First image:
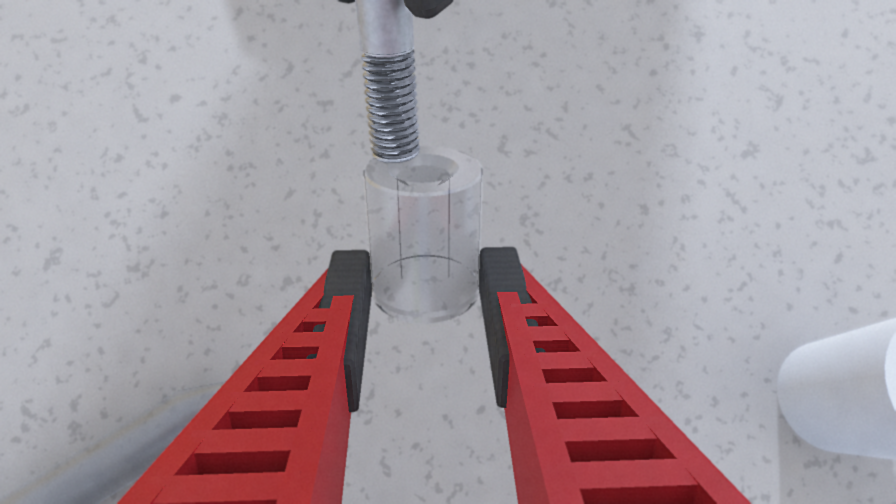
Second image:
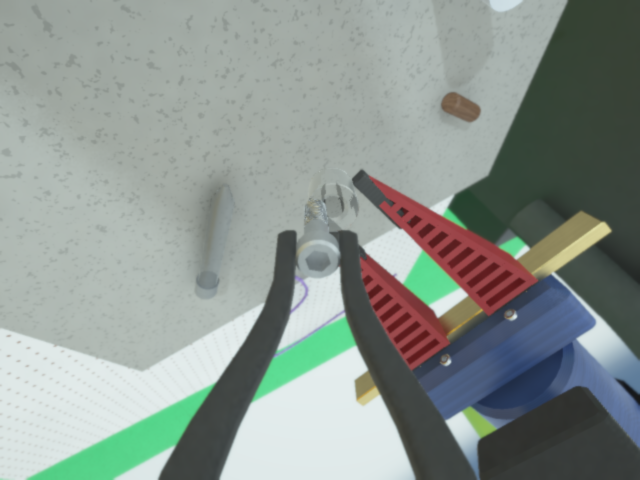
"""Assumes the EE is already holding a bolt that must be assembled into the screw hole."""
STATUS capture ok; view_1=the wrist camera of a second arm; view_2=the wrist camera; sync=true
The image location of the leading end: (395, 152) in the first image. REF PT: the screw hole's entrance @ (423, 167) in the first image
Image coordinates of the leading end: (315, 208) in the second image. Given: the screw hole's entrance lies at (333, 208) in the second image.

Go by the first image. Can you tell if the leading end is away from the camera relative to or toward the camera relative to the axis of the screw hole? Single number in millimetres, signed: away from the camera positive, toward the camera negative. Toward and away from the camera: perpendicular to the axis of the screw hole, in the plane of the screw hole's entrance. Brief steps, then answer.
The first image: leading end at (395, 152), screw hole at (423, 167)
The second image: leading end at (315, 208), screw hole at (333, 208)
Let g be the gap along the axis, d the offset away from the first image's camera, and s the offset to the right in the first image
s ≈ -4.2 mm
In the first image it looks 2.4 mm out along the axis: 0.92 g + 0.4 d + 0.01 s = 2.4
In the second image it looks -0.6 mm out along the axis: 0.35 g - 0.71 d - 0.61 s = -0.6
Solving: g = 0.6 mm, d = 4.7 mm
Answer: 4.7

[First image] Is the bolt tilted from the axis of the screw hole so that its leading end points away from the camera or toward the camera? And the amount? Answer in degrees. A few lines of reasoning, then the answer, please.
Leading end at (395, 152)
20 mm back along its center line: (385, 22)
If it were straight, that would be at (389, 20)
The difference has a component of 1.8 px toward the camera
At about 1.41 px/mm, that's 1.8 / 1.41 = 1.3 mm
Its rear end leans asin(1.3 / 20) = 4° that way, so its leading end points away from the camera
Answer: Away, 4°

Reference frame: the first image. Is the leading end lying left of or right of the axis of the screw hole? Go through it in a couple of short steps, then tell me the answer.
Leading end at (395, 152), screw hole at (423, 167)
Gap along the axis ≈ 0.6 mm
Pushed straight in, it lands at (395, 156)
Its miss has a component of 27.0 px left
Scale that way ≈ 6.4 px/mm
Offset = 27.0 / 6.4 = 4.2 mm
Answer: Left
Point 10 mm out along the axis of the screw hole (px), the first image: (421, 103)
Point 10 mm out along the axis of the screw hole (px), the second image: (334, 219)
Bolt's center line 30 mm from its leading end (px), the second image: (317, 252)
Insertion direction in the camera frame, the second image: [0.00, -0.41, 0.91]
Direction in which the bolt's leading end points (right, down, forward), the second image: [-0.03, -0.47, 0.88]
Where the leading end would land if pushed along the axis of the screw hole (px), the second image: (315, 208)

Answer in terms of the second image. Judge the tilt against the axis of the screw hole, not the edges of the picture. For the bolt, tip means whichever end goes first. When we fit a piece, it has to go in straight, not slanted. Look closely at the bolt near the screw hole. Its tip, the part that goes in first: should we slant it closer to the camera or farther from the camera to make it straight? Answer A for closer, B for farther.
B

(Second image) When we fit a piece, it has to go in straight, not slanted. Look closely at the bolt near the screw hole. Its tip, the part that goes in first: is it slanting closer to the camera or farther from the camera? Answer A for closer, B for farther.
A
